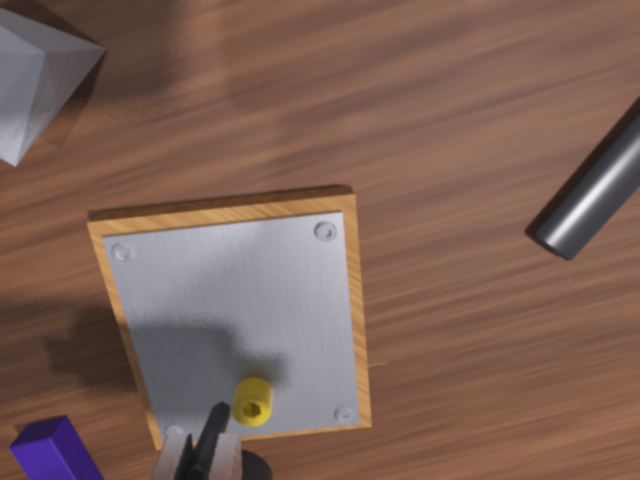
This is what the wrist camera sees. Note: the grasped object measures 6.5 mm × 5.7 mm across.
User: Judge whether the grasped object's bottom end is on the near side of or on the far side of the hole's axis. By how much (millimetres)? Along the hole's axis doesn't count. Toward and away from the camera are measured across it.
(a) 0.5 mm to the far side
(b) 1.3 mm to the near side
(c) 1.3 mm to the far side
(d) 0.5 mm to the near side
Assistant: b
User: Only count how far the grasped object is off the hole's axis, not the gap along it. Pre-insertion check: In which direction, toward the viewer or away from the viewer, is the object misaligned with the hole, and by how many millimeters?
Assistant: Toward the viewer, 1.3 mm
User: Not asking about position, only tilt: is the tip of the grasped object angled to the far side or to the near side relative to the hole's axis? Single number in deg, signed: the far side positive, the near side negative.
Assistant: 18.9
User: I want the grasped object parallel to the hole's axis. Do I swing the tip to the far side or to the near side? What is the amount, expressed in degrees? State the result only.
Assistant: Near side, 18.9 deg
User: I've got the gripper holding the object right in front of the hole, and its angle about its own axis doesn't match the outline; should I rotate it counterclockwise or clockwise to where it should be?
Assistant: Rotate it 7.6° counterclockwise.
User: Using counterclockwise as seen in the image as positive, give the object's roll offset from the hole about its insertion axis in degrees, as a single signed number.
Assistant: -7.6
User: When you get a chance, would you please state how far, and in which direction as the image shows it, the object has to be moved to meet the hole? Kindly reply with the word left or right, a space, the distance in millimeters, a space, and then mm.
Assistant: right 9.5 mm
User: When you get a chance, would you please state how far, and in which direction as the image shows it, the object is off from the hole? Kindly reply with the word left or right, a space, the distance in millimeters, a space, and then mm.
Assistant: left 9.5 mm
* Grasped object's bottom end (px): (222, 410)
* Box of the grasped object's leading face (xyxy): [213, 401, 230, 419]
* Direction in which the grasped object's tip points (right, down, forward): [-0.07, -0.01, 1.00]
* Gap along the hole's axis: 3.2 mm
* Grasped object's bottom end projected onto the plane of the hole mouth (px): (223, 403)
